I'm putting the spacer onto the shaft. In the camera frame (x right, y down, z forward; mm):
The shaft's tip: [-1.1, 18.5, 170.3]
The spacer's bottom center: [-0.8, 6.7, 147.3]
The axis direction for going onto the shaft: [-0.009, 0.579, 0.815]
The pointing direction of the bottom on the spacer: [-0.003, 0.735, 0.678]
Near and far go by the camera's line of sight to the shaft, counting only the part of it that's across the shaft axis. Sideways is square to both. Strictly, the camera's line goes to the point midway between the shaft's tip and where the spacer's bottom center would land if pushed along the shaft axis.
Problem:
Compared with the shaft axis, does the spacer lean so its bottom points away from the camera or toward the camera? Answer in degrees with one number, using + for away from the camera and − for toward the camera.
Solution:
-12

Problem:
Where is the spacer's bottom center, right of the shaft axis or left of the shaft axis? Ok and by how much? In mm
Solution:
0.1 mm right

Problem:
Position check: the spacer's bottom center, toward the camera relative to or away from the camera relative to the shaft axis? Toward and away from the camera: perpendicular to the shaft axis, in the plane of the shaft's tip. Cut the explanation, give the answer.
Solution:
toward
